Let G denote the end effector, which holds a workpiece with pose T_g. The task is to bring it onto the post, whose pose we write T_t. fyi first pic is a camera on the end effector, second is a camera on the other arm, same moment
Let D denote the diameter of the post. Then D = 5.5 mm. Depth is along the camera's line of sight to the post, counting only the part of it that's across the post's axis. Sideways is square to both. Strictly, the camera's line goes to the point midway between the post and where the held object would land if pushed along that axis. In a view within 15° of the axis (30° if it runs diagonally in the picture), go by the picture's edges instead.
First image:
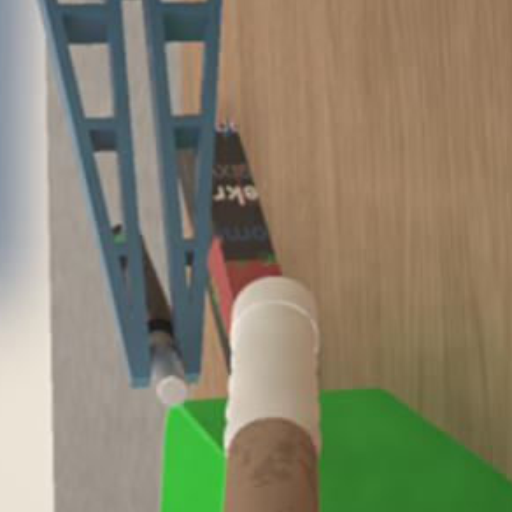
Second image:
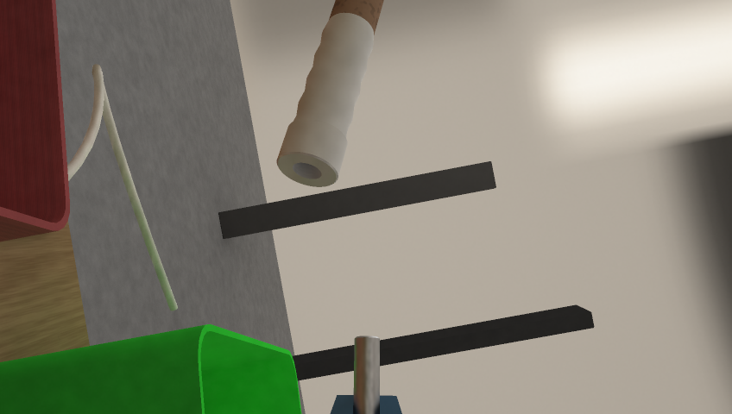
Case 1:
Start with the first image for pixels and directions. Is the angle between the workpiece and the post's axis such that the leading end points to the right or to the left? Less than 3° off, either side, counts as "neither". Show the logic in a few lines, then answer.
Leading end at (275, 314)
30 mm back along its center line: (272, 422)
If it were straight, that would be at (322, 384)
The difference has a component of 60.9 px to the left
At about 8.07 px/mm, that's 60.9 / 8.07 = 7.5 mm
Its back end leans asin(7.5 / 30) = 14° that way, so its leading end points to the right
Final answer: Right
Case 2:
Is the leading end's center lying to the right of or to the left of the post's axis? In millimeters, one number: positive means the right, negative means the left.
19.6
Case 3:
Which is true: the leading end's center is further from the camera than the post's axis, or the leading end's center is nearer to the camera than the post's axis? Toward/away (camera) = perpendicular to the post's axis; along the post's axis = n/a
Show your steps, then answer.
The first image: leading end at (275, 314), post at (174, 391)
The second image: leading end at (307, 171), post at (367, 337)
Let g be the gap along the axis, d the offset away from the first image's camera, and s the offset to the right in the first image
s ≈ 19.6 mm
In the first image it looks -5.6 mm out along the axis: 0.36 g + 0.92 d - 0.12 s = -5.6
In the second image it looks 31.9 mm out along the axis: 0.99 g - 0.1 d + 0.04 s = 31.9
Solving: g = 29.9 mm, d = -15.2 mm
Final answer: Nearer
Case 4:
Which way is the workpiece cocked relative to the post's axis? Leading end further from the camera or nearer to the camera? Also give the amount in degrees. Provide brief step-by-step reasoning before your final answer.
Leading end at (275, 314)
30 mm back along its center line: (272, 422)
If it were straight, that would be at (322, 384)
The difference has a component of 15.1 px further from the camera
At about 7.47 px/mm, that's 15.1 / 7.47 = 2.0 mm
Its back end leans asin(2.0 / 30) = 4° that way, so its leading end points nearer to the camera
Final answer: Nearer, 4°
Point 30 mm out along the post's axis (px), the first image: (197, 462)
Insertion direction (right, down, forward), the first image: [-0.20, -0.17, 0.96]
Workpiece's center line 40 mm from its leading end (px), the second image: (352, 23)
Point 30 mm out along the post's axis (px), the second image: (368, 204)
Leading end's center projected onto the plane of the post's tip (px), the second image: (300, 323)
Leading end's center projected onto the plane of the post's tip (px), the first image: (241, 264)
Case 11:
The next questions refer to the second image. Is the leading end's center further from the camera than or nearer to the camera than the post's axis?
Nearer
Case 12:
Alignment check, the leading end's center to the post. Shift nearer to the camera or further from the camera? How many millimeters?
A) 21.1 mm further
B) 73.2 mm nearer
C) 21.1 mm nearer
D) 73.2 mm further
A
